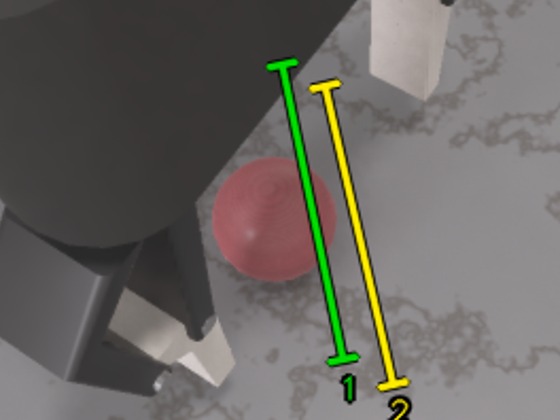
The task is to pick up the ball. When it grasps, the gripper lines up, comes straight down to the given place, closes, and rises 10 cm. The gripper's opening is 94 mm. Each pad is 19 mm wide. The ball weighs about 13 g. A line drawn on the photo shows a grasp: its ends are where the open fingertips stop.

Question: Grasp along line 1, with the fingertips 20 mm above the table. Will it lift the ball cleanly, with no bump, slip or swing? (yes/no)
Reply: yes
